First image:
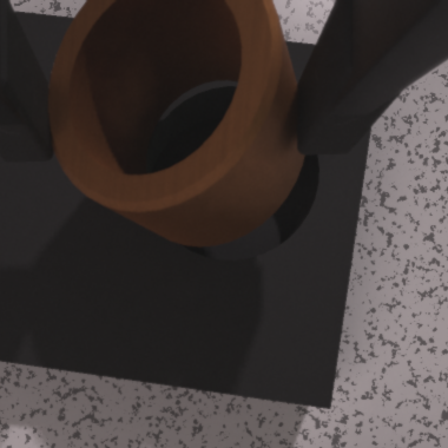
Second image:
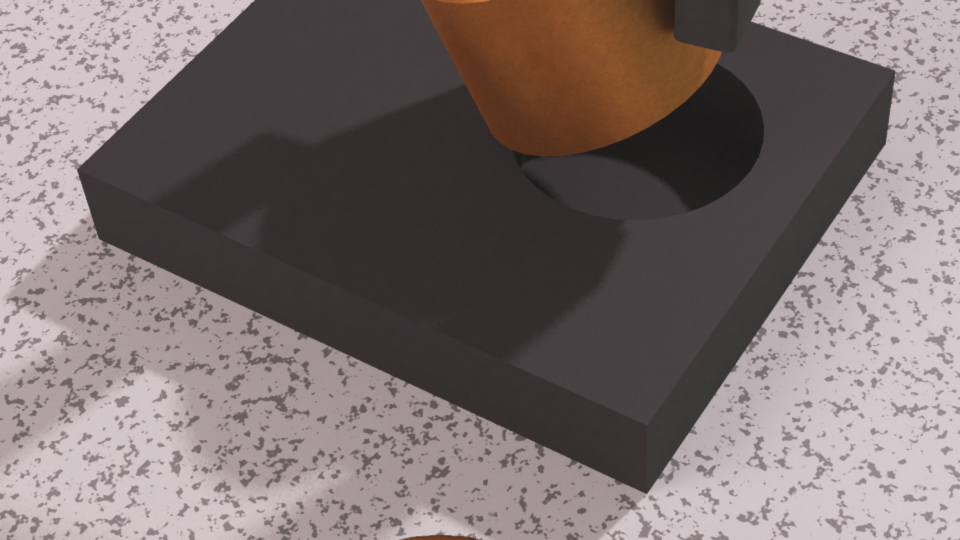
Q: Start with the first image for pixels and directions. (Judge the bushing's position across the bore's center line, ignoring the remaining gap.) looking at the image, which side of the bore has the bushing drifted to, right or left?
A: left

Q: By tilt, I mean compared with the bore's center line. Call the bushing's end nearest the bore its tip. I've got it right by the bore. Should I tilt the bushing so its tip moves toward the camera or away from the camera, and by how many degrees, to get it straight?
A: Tip toward the camera, 6°

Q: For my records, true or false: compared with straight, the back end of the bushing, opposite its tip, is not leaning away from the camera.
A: True

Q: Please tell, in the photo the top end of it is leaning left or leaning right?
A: left
